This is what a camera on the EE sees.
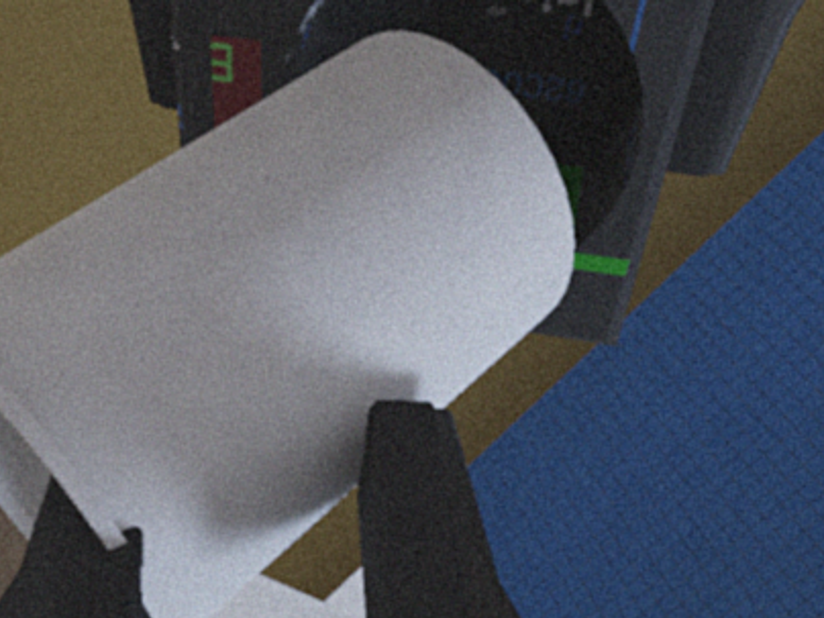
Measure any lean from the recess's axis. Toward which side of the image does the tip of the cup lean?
Right
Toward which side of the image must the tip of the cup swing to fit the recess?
Left
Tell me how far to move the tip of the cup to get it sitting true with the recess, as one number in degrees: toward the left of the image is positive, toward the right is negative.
29°
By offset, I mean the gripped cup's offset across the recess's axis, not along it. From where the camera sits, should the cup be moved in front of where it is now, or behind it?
in front
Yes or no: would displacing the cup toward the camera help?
Yes
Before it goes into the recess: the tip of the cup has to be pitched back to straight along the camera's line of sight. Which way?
Away from the lens
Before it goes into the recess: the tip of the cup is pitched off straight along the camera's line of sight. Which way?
Toward the lens
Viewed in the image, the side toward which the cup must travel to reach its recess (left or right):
Left
